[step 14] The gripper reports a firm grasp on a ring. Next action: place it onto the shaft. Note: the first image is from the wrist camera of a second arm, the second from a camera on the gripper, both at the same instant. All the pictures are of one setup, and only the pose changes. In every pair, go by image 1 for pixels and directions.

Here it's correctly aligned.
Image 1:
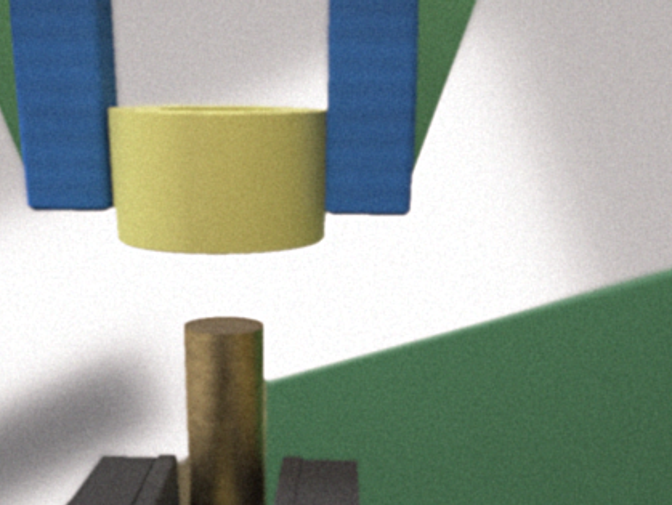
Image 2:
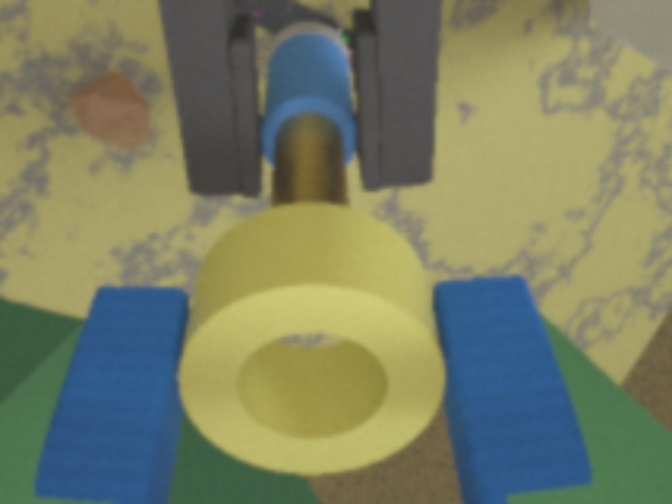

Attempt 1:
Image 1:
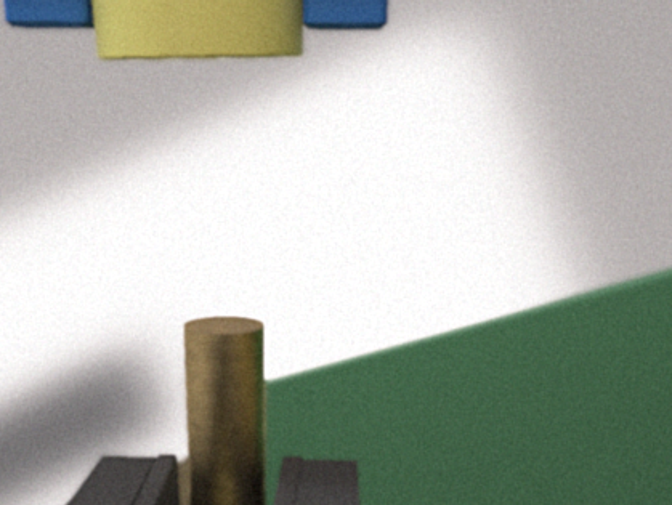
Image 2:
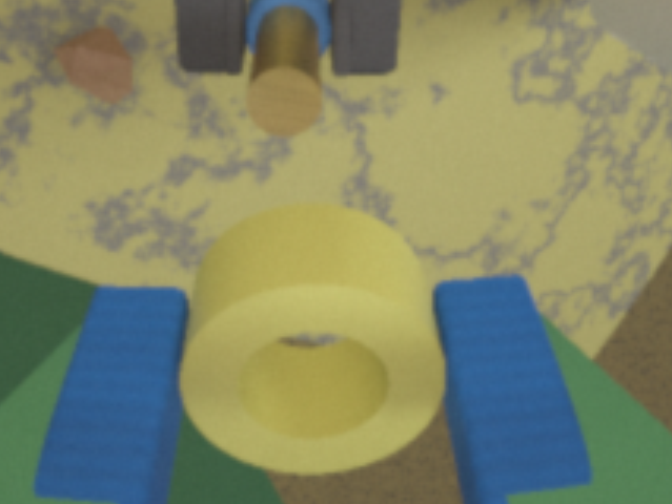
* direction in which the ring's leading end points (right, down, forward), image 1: [0.02, 0.93, 0.38]
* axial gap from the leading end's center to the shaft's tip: 26.4 mm
